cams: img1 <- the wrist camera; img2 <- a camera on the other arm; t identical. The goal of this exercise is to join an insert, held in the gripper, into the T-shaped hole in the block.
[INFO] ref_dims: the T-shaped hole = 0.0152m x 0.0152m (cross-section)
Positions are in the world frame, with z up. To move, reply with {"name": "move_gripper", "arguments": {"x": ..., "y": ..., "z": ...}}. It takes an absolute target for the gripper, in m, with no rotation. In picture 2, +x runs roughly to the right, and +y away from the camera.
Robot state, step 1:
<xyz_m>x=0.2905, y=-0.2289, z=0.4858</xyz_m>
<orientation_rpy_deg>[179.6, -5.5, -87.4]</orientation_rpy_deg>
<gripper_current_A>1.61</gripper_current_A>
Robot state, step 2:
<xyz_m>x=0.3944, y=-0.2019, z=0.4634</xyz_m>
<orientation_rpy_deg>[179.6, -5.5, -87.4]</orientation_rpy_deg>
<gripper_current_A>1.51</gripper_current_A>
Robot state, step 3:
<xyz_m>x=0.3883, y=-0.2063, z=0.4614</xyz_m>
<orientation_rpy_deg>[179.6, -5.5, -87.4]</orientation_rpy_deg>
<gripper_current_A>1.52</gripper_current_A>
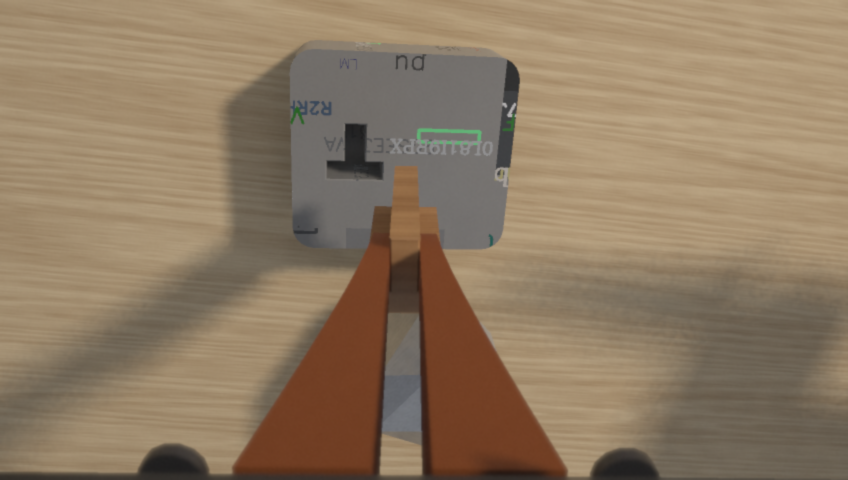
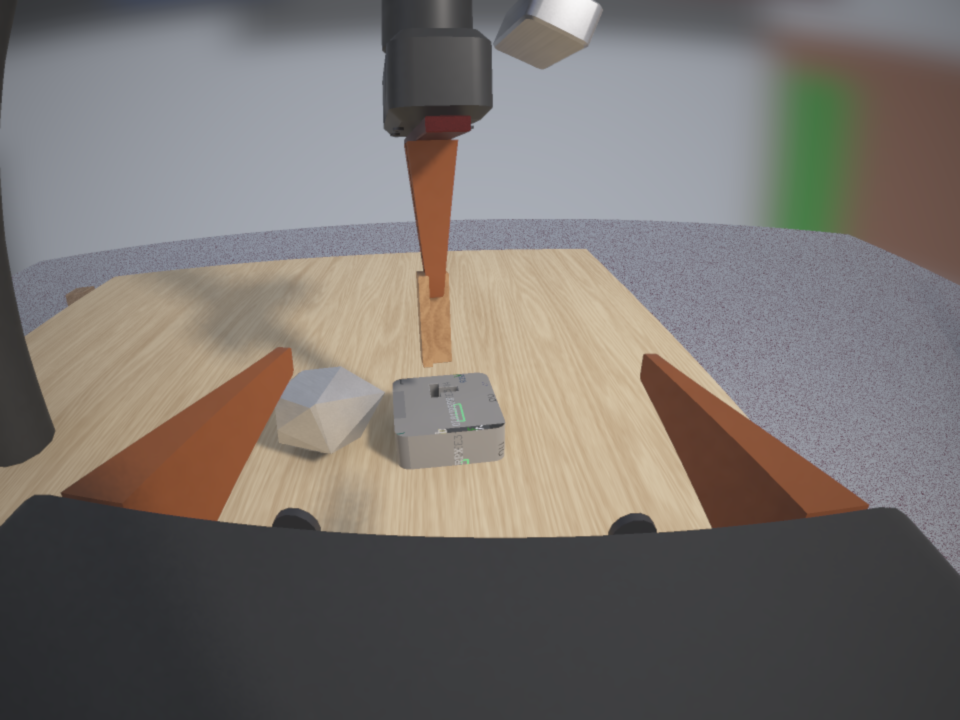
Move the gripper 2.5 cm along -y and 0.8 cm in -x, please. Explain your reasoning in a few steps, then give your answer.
Now at x=0.3883, y=-0.2063, z=0.4614
Move by x=-0.0080, y=-0.0250, z=0.0000
x: 0.3883 - 0.0080 = 0.3803
y: -0.2063 - 0.0250 = -0.2313
z: 0.4614 + 0.0000 = 0.4614
Answer: {"name": "move_gripper", "arguments": {"x": 0.3803, "y": -0.2313, "z": 0.4614}}

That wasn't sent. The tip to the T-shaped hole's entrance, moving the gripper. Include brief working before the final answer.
Now at x=0.3883, y=-0.2063, z=0.4614
Move by x=0.0039, y=0.0119, z=-0.0231
x: 0.3883 + 0.0039 = 0.3922
y: -0.2063 + 0.0119 = -0.1944
z: 0.4614 - 0.0231 = 0.4383
Answer: {"name": "move_gripper", "arguments": {"x": 0.3922, "y": -0.1944, "z": 0.4383}}

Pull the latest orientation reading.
[179.6, -5.5, -87.4]
